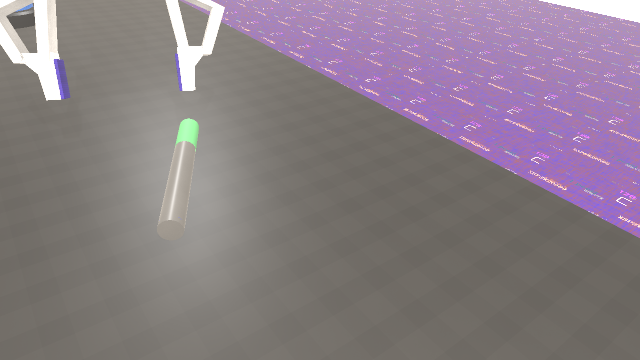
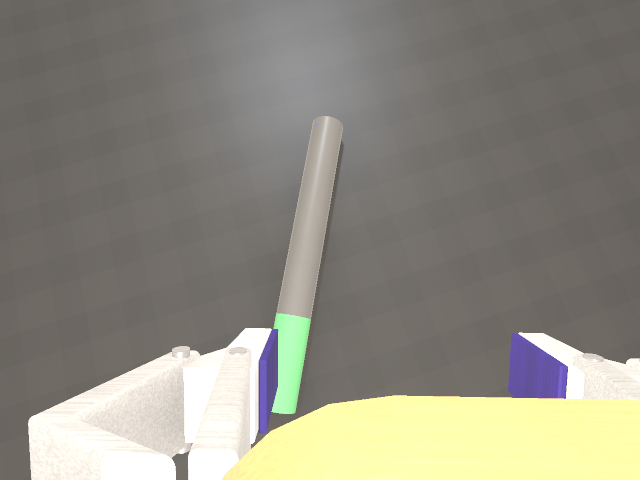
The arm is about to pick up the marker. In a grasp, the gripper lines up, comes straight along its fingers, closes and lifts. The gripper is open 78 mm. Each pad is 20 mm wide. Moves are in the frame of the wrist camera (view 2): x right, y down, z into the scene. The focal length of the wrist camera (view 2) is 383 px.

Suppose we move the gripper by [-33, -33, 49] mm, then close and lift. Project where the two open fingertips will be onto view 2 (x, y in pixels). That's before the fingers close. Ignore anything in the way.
[220, 255] and [387, 258]

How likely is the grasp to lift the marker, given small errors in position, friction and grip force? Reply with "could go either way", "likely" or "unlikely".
could go either way

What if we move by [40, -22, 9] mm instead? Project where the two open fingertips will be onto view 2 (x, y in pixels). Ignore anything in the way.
[390, 289] and [606, 292]

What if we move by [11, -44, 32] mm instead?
[312, 230] and [497, 233]

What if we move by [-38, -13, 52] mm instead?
[210, 297] and [374, 300]
